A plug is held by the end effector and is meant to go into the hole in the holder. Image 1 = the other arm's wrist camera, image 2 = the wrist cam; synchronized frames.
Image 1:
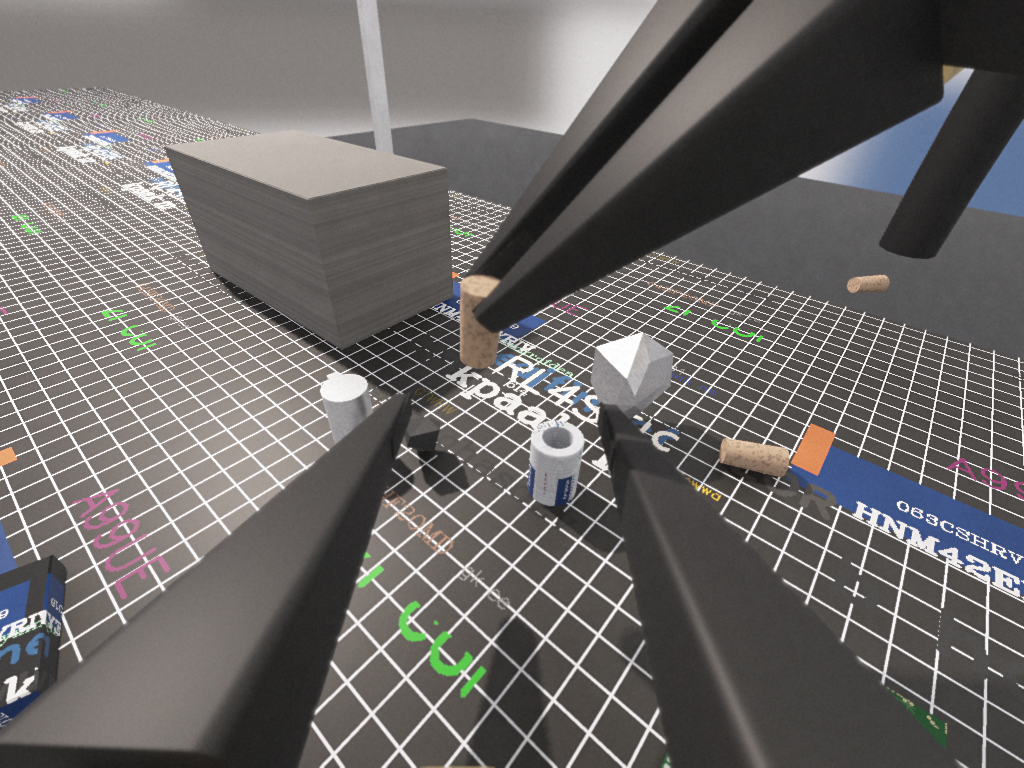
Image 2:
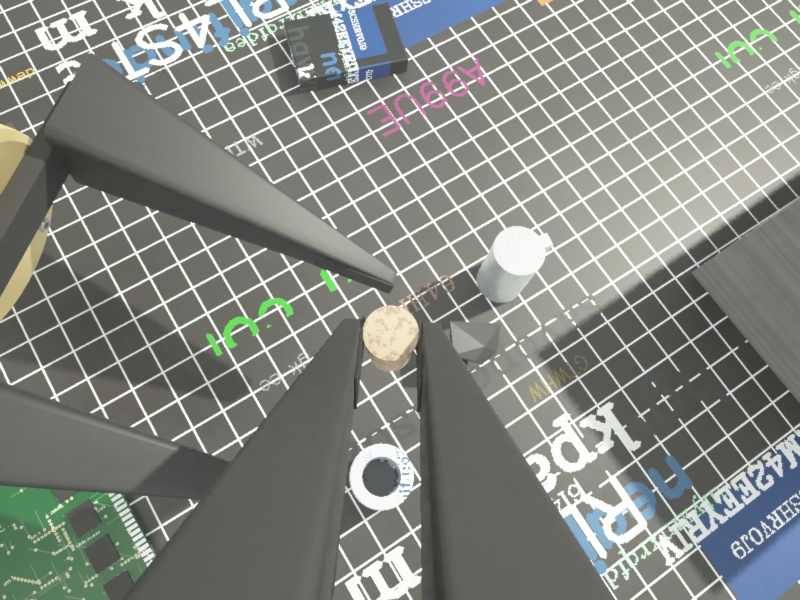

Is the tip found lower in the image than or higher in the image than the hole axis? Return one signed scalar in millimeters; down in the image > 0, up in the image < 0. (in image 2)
-31.9

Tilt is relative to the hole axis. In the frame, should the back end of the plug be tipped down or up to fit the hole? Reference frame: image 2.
up

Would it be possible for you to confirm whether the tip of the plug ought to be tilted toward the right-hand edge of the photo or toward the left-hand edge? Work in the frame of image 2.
It ought to be tilted toward the left-hand edge.

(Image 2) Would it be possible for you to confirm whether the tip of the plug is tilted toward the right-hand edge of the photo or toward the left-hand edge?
It is tilted toward the right-hand edge.
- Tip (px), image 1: (478, 357)
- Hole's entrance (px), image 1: (557, 437)
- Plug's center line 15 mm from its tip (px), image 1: (481, 317)
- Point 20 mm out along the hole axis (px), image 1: (562, 398)
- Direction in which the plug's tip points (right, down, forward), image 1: [-0.11, 0.78, 0.62]
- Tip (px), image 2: (390, 350)
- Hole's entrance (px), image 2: (381, 476)
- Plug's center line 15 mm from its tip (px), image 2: (390, 340)
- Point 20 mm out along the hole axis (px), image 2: (384, 474)
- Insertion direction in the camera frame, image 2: [-0.07, 0.30, 0.95]
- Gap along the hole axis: 43.3 mm
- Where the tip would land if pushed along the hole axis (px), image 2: (383, 379)
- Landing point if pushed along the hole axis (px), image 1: (479, 452)
